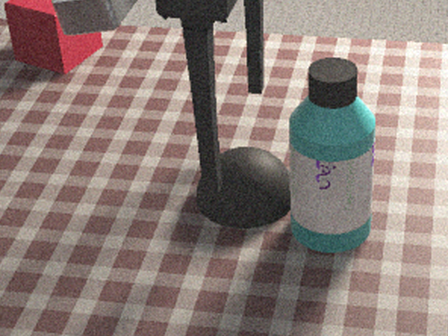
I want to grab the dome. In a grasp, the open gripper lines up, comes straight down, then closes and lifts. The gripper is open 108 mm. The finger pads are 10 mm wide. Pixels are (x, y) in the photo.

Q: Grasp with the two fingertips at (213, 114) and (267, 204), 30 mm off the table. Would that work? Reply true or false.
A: false
